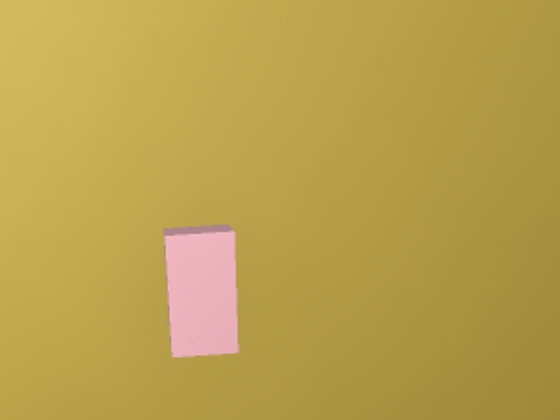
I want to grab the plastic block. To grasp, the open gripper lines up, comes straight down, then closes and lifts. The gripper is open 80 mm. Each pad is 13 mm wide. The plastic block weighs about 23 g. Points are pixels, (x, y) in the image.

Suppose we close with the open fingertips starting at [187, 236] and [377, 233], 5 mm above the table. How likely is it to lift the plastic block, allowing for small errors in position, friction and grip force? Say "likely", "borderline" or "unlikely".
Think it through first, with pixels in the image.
Way in: a finger hits the plastic block at [169, 235].
Answer: unlikely
